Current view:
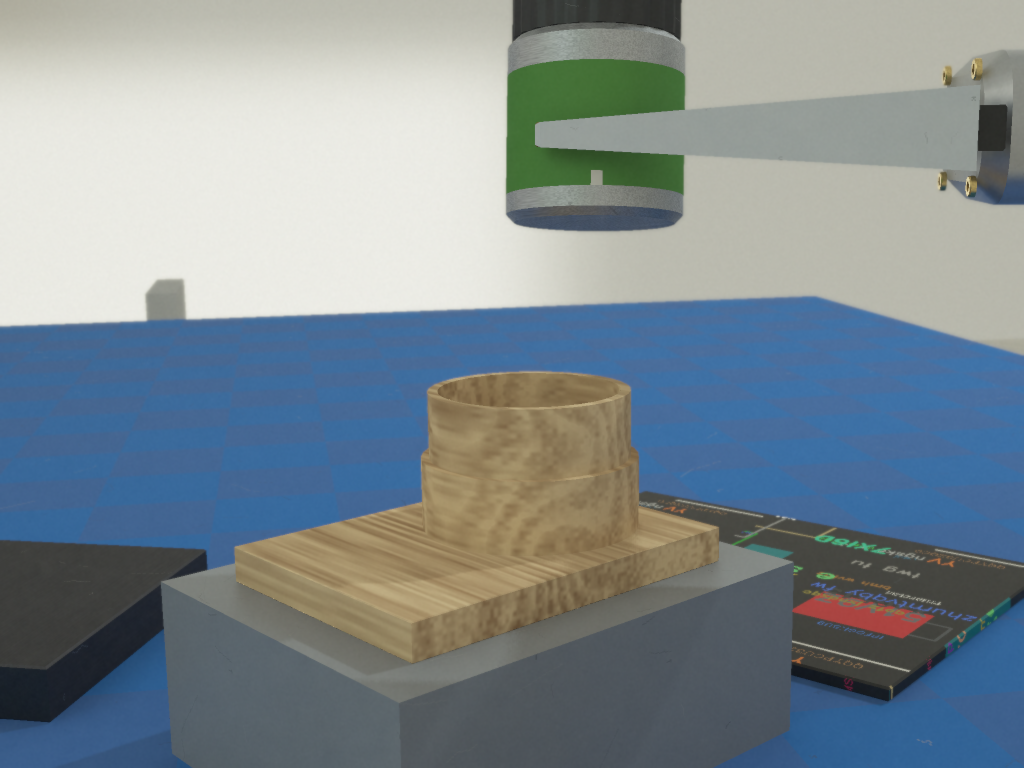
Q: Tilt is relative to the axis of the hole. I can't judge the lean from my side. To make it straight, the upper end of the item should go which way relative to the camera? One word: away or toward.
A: toward
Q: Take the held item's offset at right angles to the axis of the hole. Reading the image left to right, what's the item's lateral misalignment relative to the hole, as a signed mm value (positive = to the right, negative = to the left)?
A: +16 mm
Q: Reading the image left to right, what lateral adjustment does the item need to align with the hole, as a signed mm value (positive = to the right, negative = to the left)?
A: -16 mm
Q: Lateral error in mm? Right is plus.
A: 16 mm
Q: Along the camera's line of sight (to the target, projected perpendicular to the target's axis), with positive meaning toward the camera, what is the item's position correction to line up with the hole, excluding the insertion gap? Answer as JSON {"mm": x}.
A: {"mm": 10}
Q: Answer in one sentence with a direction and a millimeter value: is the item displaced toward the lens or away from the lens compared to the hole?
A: It is displaced 10 mm away from the lens.
